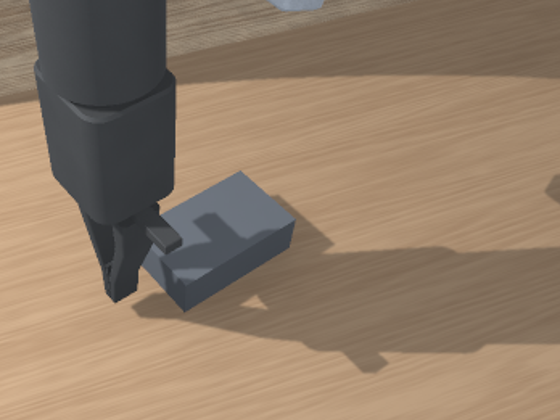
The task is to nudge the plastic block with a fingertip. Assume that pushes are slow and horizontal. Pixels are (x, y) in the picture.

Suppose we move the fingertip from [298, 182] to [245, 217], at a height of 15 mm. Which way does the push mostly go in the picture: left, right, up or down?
left

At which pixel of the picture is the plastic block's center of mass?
[213, 239]

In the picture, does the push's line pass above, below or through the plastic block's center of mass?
Through it

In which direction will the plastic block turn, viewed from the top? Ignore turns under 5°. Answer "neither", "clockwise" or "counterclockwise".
neither
